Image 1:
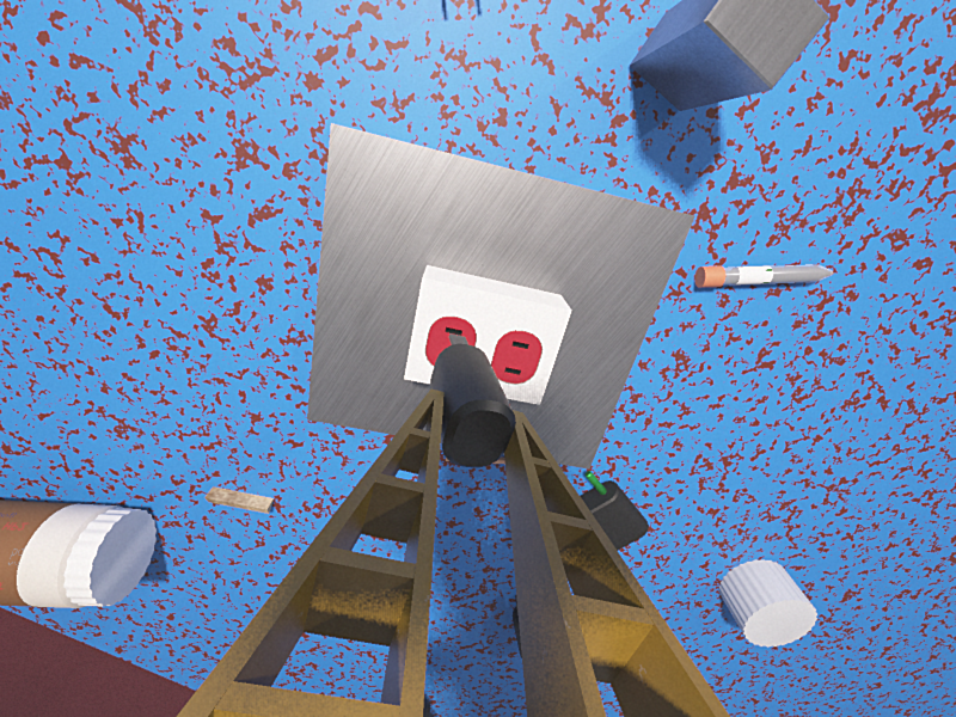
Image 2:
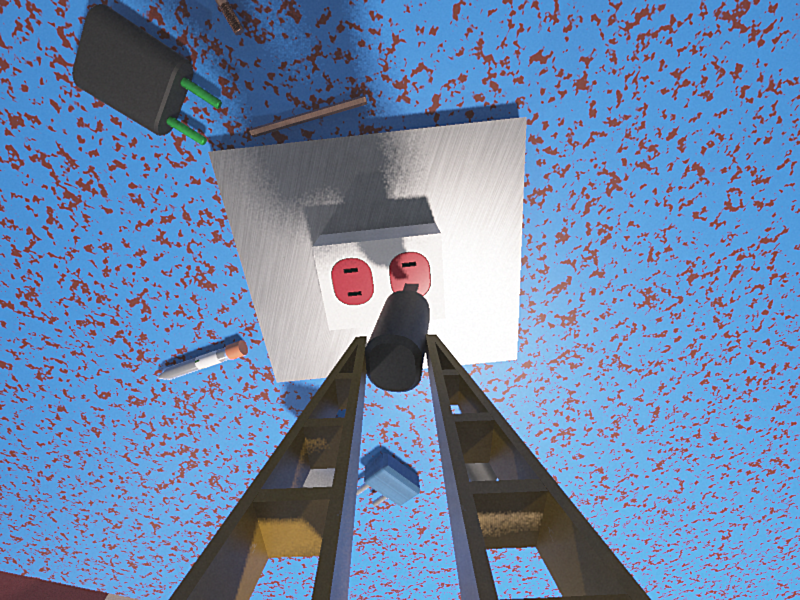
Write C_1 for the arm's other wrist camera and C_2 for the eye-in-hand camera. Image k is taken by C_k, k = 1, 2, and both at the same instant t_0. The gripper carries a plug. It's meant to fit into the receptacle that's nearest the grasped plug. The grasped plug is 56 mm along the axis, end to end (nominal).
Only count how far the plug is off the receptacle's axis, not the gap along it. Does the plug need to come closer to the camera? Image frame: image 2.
Yes.
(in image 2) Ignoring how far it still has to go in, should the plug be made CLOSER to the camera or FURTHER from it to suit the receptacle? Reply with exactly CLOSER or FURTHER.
CLOSER
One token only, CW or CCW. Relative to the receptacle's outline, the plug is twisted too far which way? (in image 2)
CW
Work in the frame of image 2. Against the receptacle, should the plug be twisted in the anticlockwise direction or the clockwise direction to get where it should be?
anticlockwise
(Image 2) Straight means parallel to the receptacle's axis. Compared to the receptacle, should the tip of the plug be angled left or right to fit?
Left.
